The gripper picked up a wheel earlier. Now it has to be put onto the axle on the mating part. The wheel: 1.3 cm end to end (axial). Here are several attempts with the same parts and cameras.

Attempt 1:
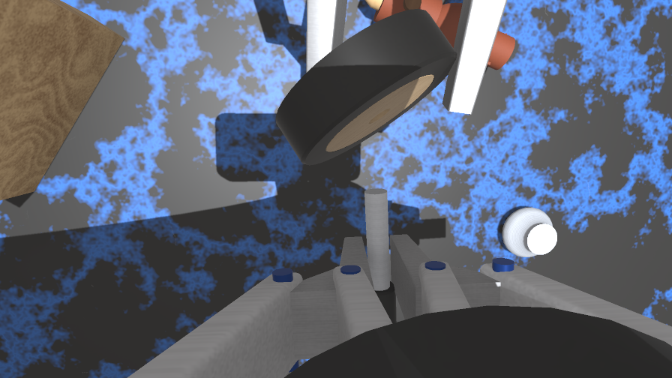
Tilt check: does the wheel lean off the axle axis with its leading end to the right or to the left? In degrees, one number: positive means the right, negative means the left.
31
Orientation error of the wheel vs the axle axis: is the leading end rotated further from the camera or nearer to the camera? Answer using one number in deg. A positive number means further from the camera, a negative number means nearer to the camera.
-16
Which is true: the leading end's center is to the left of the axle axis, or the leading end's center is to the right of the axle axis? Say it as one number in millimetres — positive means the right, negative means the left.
2
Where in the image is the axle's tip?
(375, 191)
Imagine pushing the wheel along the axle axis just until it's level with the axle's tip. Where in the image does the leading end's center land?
(382, 195)
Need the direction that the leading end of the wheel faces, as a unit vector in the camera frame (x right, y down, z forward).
[0.54, 0.84, -0.08]
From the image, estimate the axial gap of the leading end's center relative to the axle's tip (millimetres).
21 mm

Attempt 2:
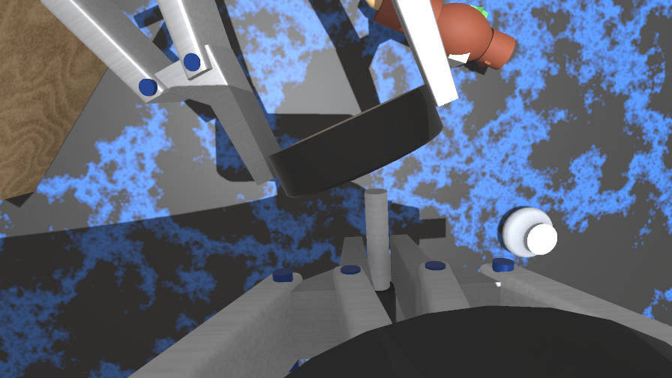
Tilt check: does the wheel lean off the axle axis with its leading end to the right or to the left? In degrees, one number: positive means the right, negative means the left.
21
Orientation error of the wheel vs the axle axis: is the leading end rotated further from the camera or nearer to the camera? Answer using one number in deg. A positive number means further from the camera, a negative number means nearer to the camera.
-3
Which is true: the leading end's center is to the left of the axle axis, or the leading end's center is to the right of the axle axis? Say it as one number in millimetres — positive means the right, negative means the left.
-3
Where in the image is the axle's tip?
(375, 191)
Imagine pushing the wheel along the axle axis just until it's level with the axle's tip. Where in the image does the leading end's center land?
(364, 190)
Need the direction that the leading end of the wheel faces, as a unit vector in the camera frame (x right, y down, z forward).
[0.41, 0.90, 0.16]
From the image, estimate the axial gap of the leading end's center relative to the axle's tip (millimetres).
8 mm

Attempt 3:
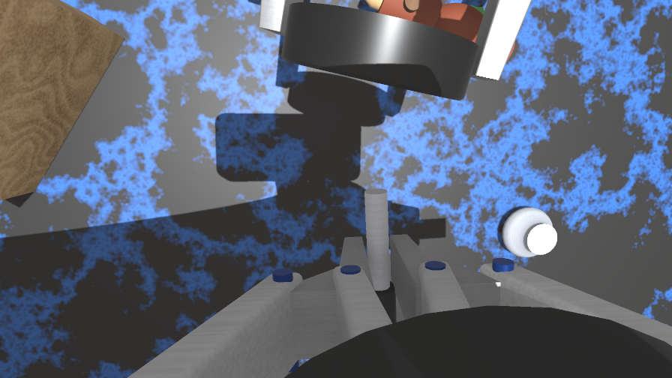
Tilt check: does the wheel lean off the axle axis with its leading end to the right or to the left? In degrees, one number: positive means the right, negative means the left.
-16
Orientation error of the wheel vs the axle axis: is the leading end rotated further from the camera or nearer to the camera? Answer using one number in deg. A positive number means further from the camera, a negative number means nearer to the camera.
1
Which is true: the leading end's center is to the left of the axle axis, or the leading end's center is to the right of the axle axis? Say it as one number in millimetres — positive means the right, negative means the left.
0
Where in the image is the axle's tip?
(375, 191)
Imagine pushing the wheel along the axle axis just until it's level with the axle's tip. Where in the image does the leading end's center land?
(375, 193)
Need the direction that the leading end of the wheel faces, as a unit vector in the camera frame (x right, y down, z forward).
[-0.21, 0.93, 0.29]
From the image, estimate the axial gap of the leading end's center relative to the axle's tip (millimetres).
31 mm

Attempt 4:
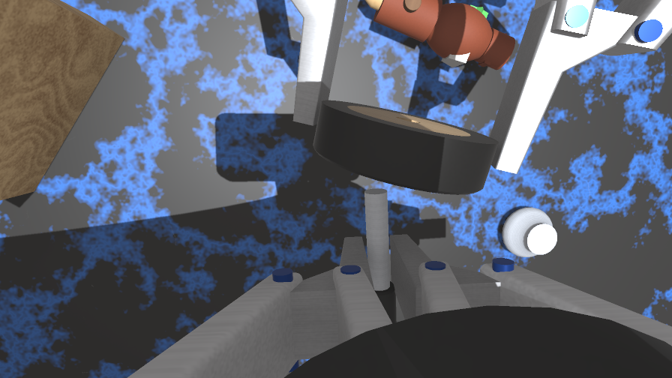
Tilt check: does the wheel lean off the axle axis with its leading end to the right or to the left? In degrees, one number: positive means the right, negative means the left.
-16
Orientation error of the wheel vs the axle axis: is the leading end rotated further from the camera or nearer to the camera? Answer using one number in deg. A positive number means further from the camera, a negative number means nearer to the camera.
1
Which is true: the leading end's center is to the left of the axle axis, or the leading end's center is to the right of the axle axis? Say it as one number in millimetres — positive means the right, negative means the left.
6
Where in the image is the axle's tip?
(375, 191)
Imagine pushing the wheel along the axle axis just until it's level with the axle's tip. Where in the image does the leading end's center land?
(396, 190)
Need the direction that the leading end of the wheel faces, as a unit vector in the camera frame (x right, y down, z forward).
[-0.21, 0.94, 0.29]
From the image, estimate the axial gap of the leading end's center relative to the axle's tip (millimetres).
8 mm

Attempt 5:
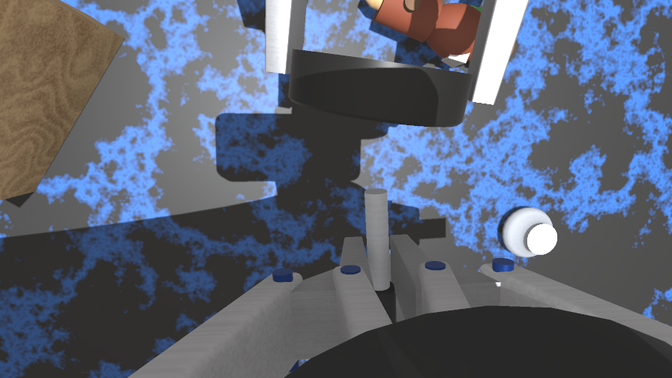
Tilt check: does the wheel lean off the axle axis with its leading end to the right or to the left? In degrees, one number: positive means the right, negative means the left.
-11
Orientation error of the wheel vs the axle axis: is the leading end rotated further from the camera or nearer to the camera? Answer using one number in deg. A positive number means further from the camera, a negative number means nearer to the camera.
3
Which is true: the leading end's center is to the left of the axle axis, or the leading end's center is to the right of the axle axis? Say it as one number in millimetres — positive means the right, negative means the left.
0
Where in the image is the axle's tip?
(375, 191)
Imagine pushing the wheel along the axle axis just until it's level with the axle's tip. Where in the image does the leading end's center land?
(376, 189)
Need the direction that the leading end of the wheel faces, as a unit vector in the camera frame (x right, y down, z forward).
[-0.13, 0.94, 0.31]
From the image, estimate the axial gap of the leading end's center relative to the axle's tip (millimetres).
23 mm

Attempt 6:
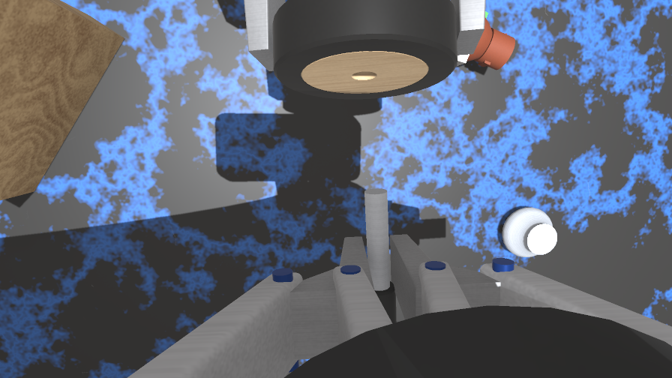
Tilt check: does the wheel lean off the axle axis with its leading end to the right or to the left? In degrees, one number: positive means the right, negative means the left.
-1
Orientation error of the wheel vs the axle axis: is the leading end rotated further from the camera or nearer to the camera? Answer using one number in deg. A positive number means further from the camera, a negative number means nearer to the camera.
-17
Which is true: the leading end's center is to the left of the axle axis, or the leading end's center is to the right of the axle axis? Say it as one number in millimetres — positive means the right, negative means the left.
-2
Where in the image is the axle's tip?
(375, 191)
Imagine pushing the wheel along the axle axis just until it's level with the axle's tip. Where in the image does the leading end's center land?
(369, 191)
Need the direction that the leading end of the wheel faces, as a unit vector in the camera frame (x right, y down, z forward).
[0.02, 1.00, -0.04]
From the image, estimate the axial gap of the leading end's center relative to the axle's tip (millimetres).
32 mm

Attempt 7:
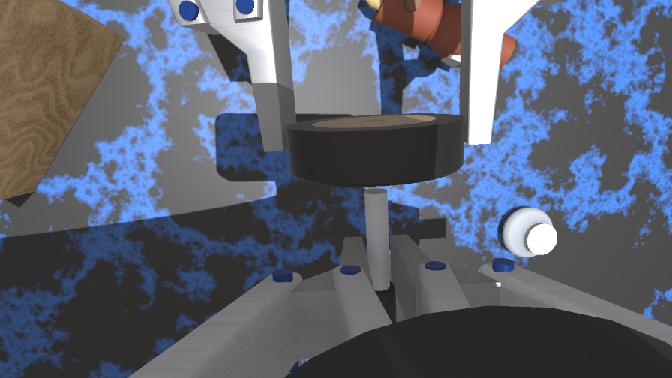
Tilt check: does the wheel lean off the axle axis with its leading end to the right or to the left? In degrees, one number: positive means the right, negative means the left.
0
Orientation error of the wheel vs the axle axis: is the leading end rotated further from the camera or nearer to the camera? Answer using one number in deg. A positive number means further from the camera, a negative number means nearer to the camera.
0
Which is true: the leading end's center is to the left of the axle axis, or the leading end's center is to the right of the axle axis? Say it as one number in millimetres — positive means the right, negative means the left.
0
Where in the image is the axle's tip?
(375, 191)
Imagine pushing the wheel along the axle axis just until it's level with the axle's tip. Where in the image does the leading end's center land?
(375, 191)
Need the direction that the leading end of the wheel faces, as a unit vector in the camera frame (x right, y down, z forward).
[0.06, 0.97, 0.25]
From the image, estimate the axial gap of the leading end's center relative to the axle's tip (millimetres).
7 mm
